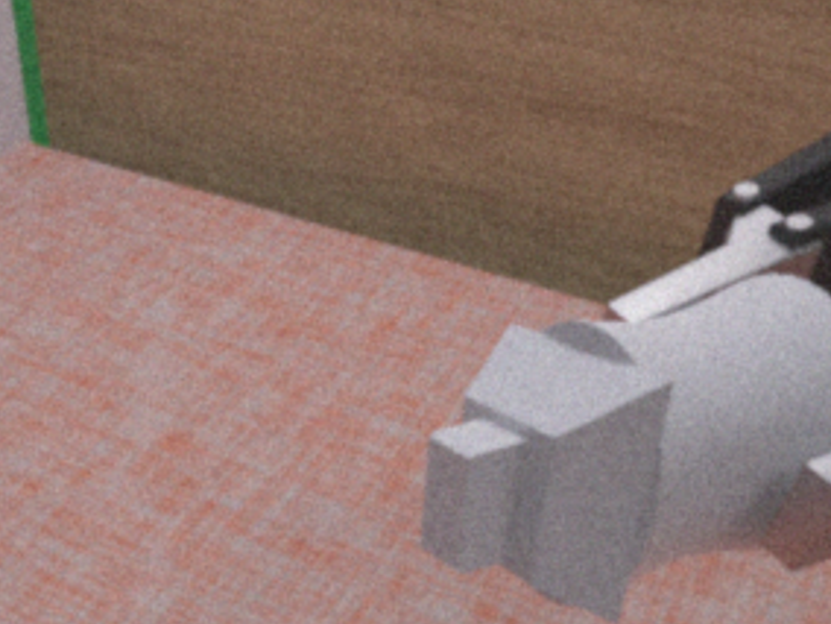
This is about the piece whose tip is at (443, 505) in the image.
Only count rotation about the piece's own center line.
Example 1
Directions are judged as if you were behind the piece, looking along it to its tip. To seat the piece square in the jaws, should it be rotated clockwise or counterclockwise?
counterclockwise
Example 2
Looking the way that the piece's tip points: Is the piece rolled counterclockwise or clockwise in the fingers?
clockwise
